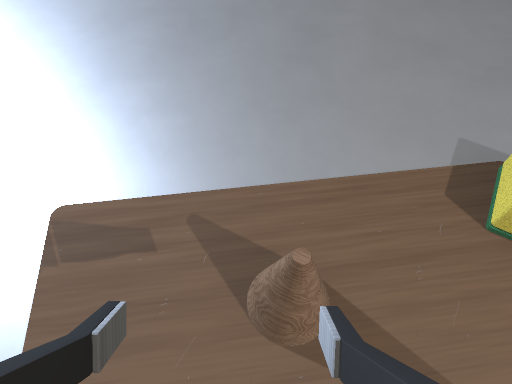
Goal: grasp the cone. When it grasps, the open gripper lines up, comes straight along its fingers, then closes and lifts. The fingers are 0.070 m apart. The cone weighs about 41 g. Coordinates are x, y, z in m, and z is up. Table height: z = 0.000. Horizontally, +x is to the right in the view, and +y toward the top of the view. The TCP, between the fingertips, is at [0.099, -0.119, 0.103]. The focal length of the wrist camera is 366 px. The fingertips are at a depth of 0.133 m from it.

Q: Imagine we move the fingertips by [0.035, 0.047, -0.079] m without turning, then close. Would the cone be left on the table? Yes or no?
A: No

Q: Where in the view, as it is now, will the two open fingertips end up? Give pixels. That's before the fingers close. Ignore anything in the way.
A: [233, 276] and [347, 279]

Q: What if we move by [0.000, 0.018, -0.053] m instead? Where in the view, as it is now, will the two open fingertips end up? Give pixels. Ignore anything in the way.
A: [162, 311] and [298, 315]

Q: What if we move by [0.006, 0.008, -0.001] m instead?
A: [147, 297] and [331, 301]
